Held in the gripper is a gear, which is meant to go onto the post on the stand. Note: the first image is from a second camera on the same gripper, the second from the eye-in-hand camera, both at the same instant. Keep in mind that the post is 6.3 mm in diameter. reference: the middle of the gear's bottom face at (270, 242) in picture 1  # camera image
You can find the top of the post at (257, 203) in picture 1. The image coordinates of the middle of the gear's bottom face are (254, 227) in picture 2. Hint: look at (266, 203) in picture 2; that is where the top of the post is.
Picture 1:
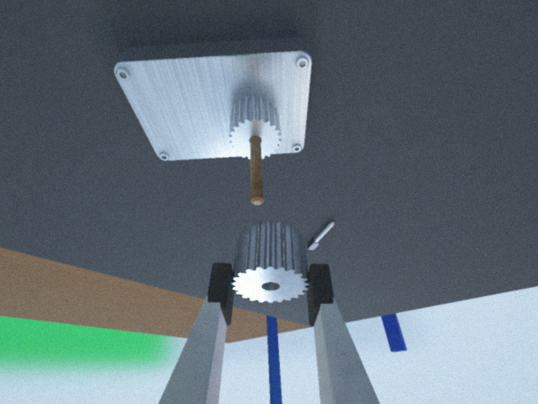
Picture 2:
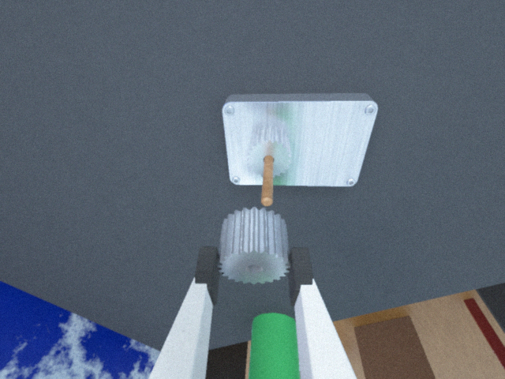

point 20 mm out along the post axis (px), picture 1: (258, 239)
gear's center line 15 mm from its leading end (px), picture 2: (254, 255)
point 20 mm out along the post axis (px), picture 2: (265, 231)
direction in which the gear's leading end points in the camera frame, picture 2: [0.01, -0.73, 0.68]
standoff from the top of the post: 20 mm
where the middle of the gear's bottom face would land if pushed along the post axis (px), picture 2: (256, 199)
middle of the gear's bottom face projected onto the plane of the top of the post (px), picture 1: (268, 205)
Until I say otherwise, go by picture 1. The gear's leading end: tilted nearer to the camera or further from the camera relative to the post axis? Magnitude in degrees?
8° further
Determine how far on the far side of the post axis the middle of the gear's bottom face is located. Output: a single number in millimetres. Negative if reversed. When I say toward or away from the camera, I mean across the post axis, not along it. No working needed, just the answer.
2
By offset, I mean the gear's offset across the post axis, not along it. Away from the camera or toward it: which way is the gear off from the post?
away
